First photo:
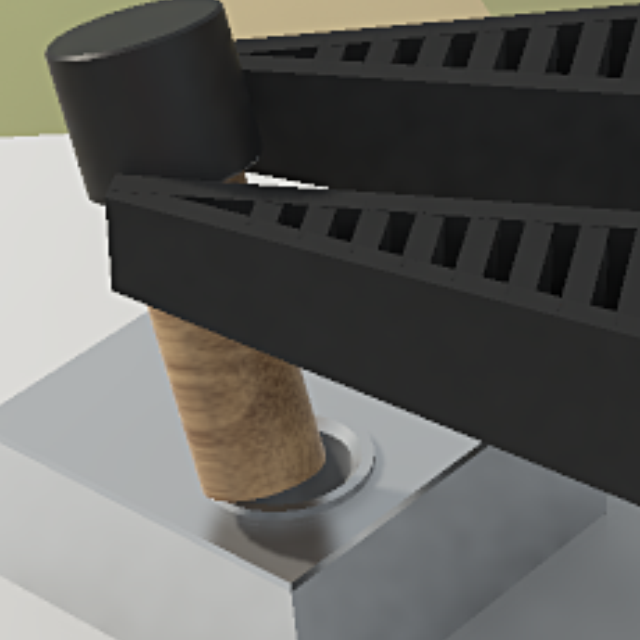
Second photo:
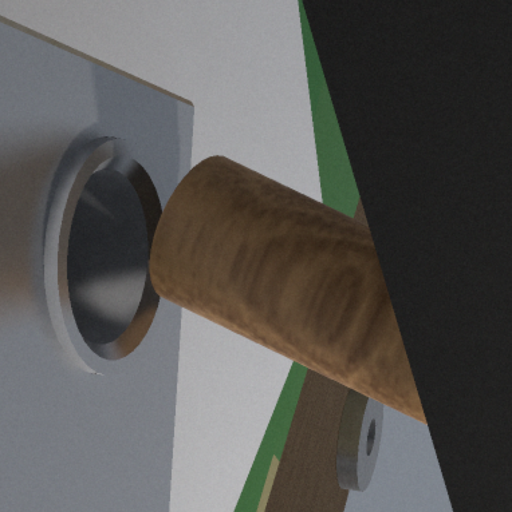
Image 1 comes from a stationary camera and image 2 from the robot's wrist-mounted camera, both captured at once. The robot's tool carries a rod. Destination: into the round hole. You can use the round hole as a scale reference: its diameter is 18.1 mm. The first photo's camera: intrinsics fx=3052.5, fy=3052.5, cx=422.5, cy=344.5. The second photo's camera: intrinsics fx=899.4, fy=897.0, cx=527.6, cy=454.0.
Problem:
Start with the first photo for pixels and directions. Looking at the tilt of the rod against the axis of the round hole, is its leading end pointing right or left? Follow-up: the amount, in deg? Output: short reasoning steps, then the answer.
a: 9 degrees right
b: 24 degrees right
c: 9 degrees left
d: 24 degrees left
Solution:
Leading end at [264, 472]
50 mm back along its center line: [162, 125]
If it were straight, that would be at [223, 152]
The difference has a component of 59.2 px left
At about 7.88 px/mm, that's 59.2 / 7.88 = 7.5 mm
Its back end leans asin(7.5 / 50) = 9° that way, so its leading end points right
So: a
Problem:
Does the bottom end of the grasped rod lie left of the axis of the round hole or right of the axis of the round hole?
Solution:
left
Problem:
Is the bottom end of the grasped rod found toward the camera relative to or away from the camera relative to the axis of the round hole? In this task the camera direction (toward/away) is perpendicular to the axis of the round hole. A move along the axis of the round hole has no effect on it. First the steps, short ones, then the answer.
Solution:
The first photo: leading end at [264, 472], round hole at [286, 458]
The second photo: leading end at [196, 229], round hole at [121, 260]
Let g be the gap along the axis, d the offset away from the first photo's camera, and s the offset to the right in the first photo
s ≈ -3.3 mm
In the first photo it looks -1.6 mm out along the axis: 0.81 g + 0.59 d = -1.6
In the second photo it looks 7.3 mm out along the axis: 0.9 g - 0.28 d - 0.34 s = 7.3
Solving: g = 4.2 mm, d = -8.5 mm
So: toward
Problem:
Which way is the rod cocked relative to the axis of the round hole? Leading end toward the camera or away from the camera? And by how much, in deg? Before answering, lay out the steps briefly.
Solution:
If it were straight, the rod would be seen about 54° from end-on
It's seen about 69° from end-on
Its back end leans 69 - 54 = 15° away from the camera, so its leading end points toward the camera
So: 15 degrees toward
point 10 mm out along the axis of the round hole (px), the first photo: [279, 399]
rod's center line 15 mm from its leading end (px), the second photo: [316, 286]
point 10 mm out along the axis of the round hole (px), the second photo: [216, 274]
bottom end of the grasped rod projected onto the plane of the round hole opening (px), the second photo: [159, 223]
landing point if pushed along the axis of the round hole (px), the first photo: [267, 498]
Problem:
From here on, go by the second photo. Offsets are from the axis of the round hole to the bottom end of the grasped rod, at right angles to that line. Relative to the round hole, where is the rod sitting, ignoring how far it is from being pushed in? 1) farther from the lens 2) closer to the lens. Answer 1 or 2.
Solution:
1
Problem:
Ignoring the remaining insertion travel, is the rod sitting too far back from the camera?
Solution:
Yes.
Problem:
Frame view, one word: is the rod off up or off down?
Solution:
up
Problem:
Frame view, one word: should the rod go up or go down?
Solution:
down
